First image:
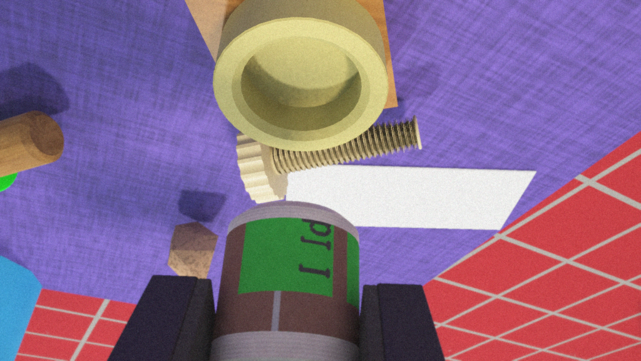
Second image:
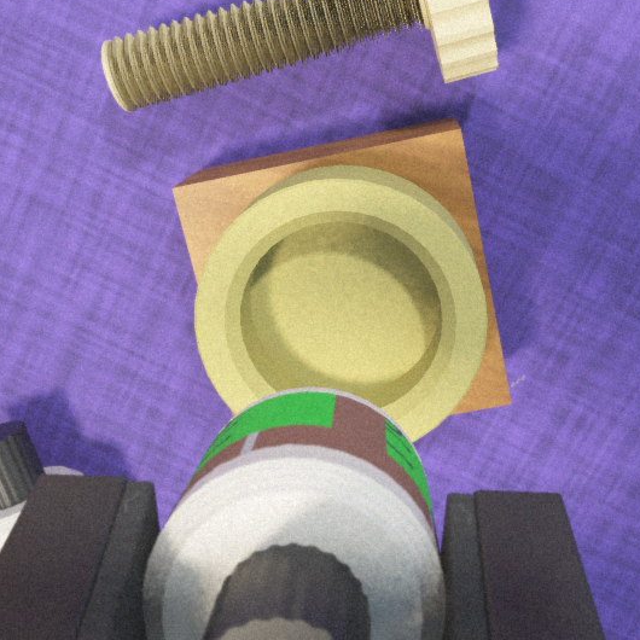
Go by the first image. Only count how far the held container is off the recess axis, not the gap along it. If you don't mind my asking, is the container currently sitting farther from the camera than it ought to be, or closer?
closer
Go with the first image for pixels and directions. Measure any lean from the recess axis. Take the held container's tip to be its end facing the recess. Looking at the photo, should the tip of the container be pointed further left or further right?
It should be pointed further left.
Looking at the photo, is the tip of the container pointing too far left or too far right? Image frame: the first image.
It's pointing too far right.
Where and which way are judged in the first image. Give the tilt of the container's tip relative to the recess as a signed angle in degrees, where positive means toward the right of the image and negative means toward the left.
+2°
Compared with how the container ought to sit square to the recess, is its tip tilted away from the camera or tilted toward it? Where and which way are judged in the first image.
Toward it
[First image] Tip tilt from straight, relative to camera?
8° toward the camera.
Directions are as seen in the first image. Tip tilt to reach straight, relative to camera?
8° away from the camera.
